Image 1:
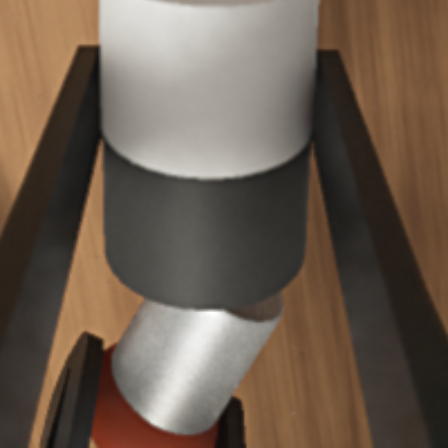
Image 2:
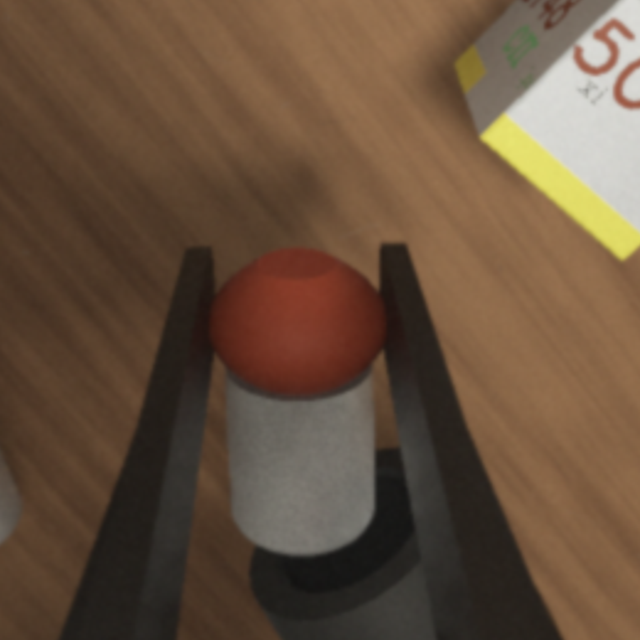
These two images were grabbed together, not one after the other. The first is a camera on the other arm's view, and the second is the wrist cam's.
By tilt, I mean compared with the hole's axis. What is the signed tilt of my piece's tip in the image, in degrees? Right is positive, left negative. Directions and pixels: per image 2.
-25.0°
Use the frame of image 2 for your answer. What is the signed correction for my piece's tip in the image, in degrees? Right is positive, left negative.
25.0°
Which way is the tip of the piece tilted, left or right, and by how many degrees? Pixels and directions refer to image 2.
Left, 25.0 degrees
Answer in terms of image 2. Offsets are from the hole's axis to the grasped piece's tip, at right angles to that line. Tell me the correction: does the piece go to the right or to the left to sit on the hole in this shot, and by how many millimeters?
To the right, 5 millimeters
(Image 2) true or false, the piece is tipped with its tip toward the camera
false
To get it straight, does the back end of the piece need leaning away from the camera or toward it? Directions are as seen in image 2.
Away from the camera
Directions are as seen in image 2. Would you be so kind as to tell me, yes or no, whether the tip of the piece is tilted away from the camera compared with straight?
Yes
